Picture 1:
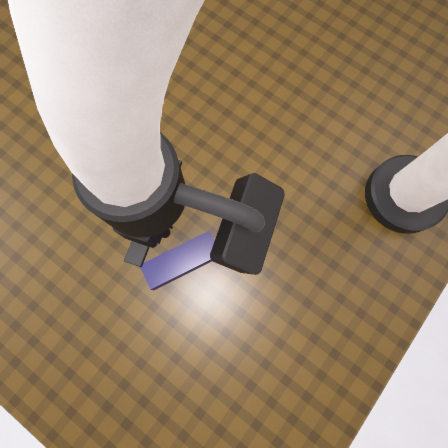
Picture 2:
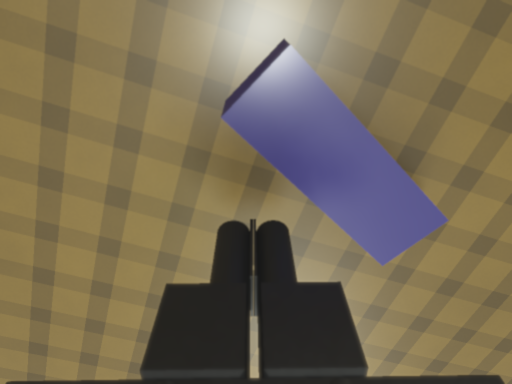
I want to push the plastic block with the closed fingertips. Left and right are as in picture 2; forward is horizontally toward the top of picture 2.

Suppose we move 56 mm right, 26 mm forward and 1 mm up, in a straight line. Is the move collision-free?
No.
